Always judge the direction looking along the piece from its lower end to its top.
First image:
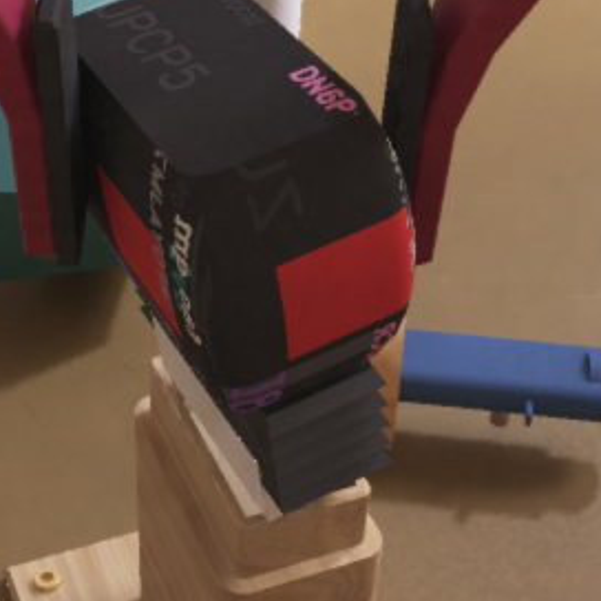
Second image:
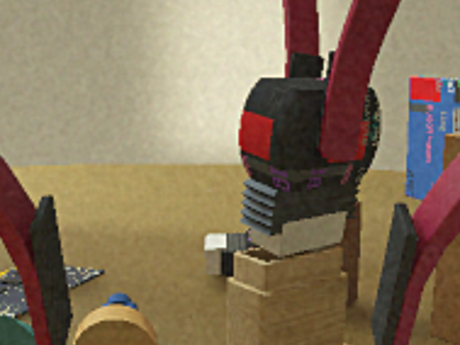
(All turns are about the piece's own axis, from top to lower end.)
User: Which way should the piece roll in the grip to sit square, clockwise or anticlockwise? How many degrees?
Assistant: 27° anticlockwise
